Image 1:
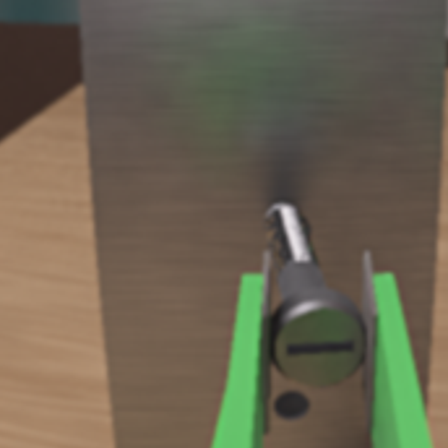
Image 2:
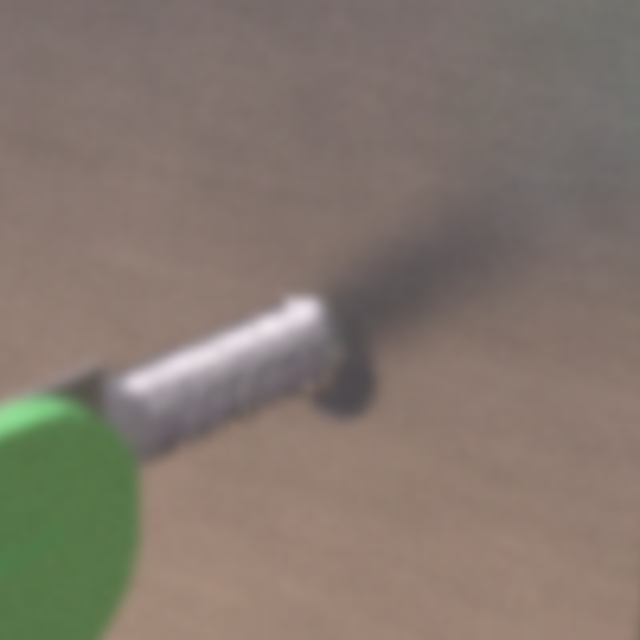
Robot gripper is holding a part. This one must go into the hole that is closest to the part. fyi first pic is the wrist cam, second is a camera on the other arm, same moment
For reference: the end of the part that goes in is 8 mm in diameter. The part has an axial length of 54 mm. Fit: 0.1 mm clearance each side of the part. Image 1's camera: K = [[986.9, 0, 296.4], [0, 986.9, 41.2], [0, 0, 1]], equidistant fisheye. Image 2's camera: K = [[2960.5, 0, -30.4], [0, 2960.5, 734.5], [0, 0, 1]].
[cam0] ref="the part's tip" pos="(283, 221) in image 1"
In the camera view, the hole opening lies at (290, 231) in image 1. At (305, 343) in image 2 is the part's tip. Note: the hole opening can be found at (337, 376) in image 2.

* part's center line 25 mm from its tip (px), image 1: (297, 270)
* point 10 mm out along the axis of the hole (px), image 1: (293, 251)
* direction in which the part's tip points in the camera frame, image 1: [-0.11, -0.18, 0.98]
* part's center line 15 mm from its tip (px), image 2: (209, 385)
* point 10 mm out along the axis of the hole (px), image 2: (269, 408)
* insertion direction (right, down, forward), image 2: [0.65, -0.35, 0.67]
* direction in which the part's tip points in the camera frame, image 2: [0.61, -0.33, 0.72]
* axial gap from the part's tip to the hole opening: 2.8 mm
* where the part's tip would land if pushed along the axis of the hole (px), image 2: (323, 335)
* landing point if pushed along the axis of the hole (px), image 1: (282, 216)

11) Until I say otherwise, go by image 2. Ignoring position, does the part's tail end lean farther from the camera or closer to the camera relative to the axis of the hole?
closer

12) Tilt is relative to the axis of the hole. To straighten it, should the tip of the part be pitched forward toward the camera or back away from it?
The tip should be pitched forward toward the camera.

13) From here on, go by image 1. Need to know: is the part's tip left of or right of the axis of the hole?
left

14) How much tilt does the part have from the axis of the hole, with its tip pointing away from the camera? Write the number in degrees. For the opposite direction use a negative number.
+2

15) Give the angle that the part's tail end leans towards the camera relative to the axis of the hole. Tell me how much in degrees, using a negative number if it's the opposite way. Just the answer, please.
+2
